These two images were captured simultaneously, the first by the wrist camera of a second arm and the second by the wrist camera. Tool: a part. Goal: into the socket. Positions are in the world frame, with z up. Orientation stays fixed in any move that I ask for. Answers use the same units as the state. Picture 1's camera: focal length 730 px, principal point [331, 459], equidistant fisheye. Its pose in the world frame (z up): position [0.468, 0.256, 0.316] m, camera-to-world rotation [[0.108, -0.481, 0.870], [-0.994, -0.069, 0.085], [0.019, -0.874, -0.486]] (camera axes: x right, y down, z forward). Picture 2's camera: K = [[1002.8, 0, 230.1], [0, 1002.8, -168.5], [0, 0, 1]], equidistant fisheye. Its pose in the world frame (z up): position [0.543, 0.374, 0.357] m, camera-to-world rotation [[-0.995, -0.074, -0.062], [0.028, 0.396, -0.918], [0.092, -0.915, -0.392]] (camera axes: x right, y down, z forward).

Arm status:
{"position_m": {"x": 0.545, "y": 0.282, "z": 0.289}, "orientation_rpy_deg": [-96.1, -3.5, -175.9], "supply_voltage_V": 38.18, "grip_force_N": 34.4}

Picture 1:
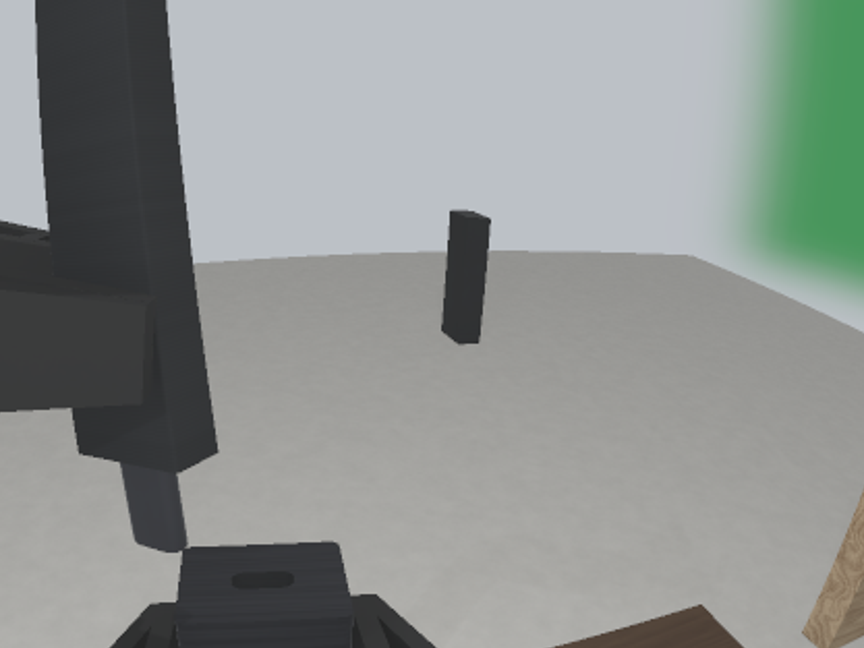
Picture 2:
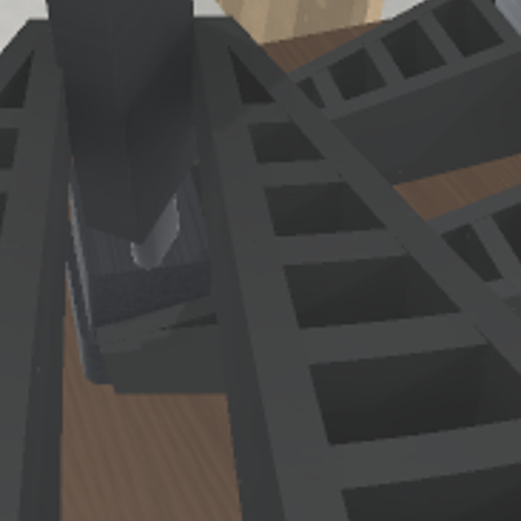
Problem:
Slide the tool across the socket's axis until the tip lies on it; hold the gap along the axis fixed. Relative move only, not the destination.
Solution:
{"x": 0.003, "y": -0.013, "z": 0.000}
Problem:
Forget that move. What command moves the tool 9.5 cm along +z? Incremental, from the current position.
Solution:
{"x": 0.000, "y": 0.000, "z": 0.095}
